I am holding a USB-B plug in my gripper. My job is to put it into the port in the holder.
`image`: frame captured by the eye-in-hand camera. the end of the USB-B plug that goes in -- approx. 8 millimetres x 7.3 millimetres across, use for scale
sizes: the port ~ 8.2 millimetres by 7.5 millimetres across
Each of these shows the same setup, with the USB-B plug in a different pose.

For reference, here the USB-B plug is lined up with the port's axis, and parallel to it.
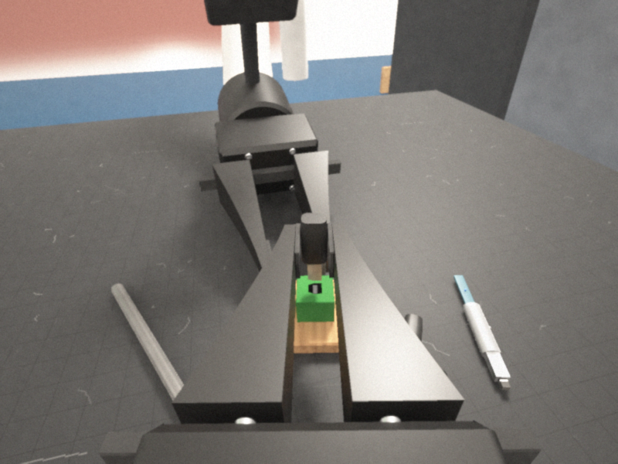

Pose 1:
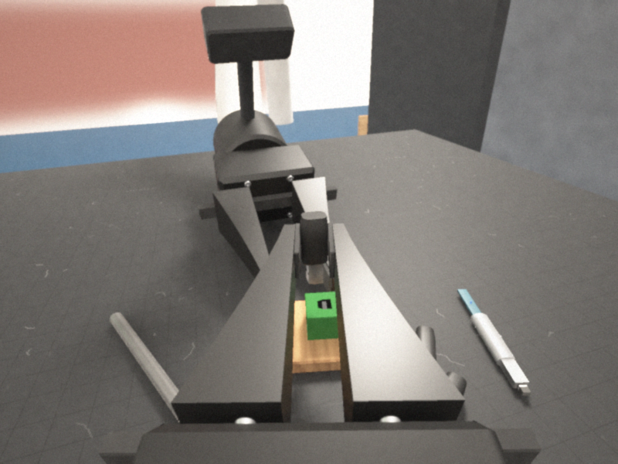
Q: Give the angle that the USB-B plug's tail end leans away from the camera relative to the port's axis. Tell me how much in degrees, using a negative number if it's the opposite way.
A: 2
